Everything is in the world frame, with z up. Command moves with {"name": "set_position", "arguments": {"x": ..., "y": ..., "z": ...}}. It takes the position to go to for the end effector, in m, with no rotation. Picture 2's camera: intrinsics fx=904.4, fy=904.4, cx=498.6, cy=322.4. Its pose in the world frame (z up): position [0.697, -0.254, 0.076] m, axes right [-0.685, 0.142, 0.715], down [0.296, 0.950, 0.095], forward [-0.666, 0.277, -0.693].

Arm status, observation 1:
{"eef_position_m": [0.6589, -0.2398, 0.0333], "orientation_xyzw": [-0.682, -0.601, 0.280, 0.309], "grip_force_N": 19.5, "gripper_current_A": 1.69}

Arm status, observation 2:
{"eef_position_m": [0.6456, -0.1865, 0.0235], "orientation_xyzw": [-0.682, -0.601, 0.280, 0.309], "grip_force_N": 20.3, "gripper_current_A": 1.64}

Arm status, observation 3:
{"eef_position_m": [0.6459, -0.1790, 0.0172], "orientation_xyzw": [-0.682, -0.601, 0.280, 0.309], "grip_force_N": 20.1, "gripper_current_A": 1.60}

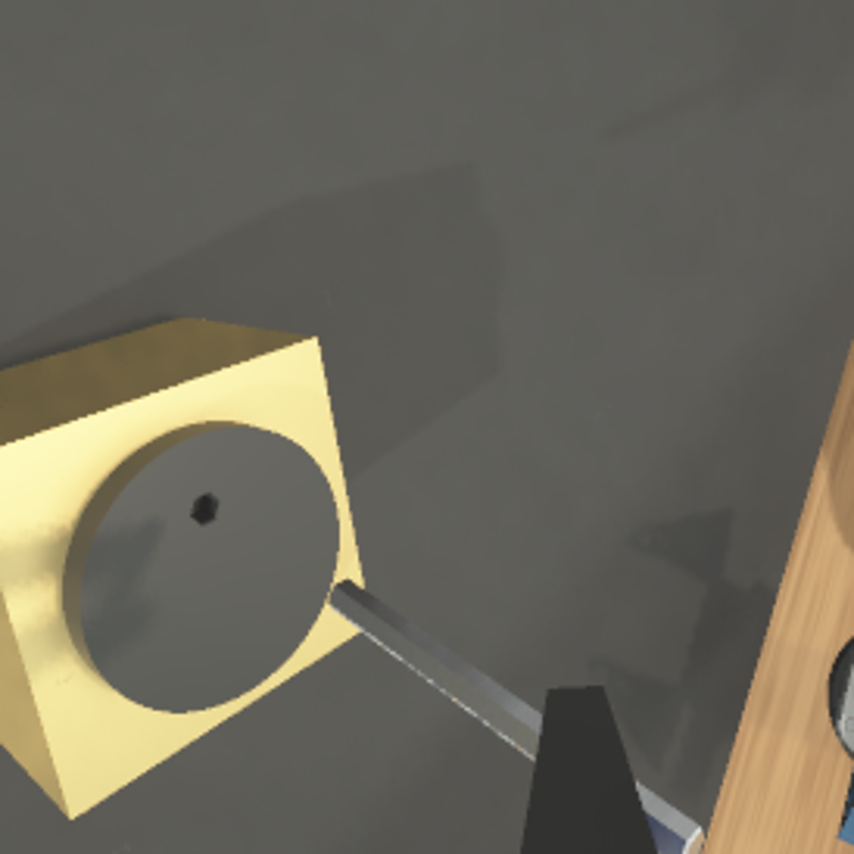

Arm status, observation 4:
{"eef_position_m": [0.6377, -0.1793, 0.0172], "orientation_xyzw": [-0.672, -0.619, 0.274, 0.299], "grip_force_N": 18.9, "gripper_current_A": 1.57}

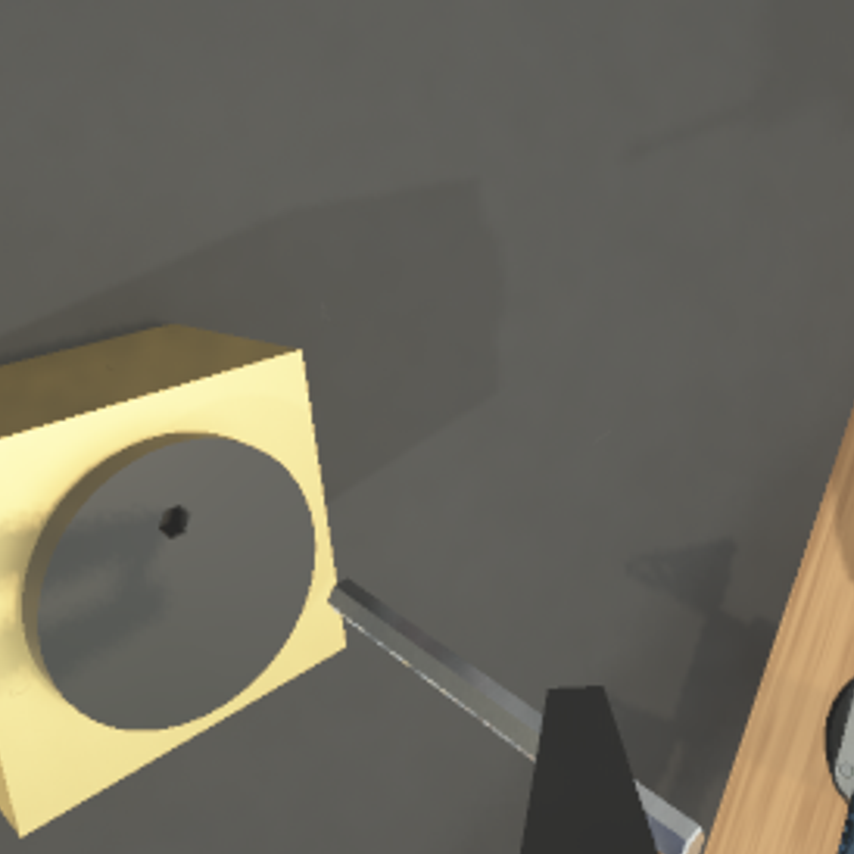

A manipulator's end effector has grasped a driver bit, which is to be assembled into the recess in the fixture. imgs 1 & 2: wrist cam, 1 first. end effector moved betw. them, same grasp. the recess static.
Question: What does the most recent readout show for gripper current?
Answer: 1.57 A
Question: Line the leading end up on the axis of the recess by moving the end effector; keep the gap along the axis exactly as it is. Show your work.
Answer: Now at [0.6377, -0.1793, 0.0172]
Move by [0.0026, -0.0004, 0.0000]
x: 0.6377 + 0.0026 = 0.6403
y: -0.1793 - 0.0004 = -0.1797
z: 0.0172 + 0.0000 = 0.0172
Answer: {"name": "set_position", "arguments": {"x": 0.6403, "y": -0.1797, "z": 0.0172}}
